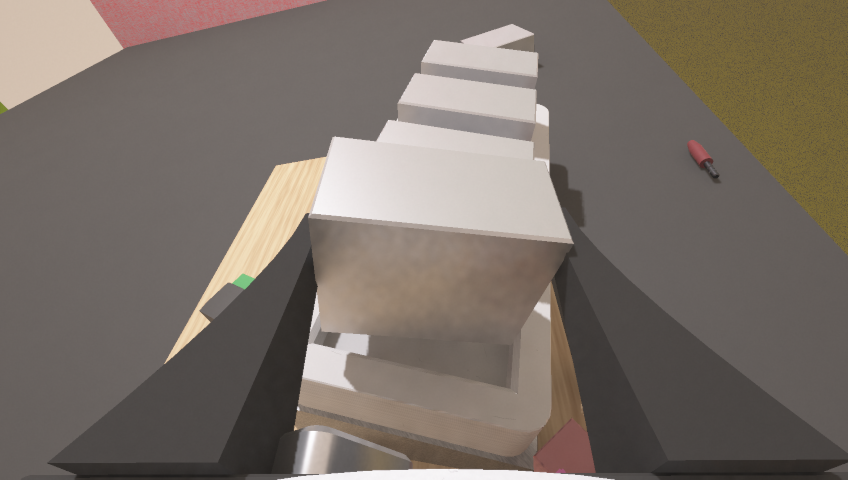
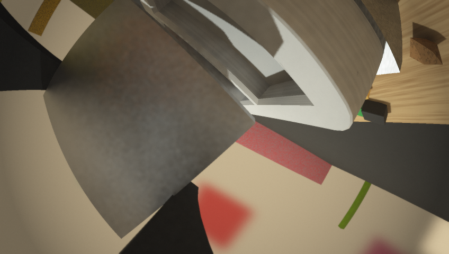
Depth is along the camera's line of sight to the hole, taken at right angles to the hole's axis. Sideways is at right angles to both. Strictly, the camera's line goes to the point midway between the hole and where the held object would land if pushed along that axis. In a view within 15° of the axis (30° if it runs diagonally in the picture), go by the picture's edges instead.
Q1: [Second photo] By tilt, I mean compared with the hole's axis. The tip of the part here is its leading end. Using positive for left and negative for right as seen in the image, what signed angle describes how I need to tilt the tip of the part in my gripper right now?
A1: 5°
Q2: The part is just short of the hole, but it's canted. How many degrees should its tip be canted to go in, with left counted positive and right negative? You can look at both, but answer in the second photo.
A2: +5°
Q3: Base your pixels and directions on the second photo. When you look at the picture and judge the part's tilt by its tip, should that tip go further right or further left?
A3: The tip should go further left.
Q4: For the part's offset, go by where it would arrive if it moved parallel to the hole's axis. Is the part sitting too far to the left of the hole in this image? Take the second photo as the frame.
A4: No
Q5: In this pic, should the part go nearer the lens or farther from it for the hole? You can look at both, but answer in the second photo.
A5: Farther
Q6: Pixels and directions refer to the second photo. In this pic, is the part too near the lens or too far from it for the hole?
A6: Too near
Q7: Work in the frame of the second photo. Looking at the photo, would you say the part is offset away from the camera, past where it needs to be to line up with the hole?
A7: No
